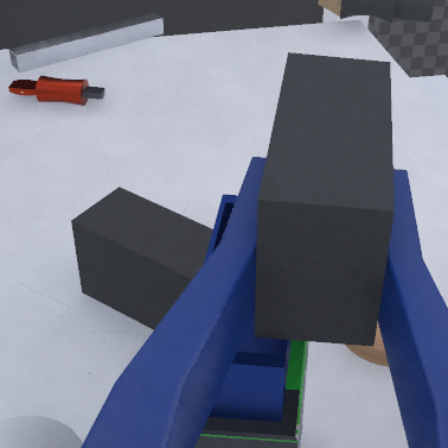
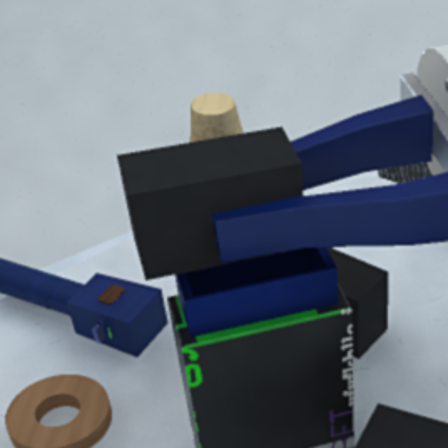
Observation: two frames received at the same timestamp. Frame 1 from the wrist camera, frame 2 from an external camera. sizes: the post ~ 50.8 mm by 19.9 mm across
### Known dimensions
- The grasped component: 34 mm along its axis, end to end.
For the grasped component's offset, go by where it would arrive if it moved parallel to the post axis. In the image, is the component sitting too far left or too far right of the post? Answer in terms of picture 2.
Left
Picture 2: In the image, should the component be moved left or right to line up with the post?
Right
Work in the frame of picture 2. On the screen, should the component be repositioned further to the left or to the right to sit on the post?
It should be repositioned further to the right.
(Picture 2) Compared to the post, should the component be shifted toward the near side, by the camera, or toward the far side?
Toward the near side, 14 mm.
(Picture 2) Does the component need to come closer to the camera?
Yes.
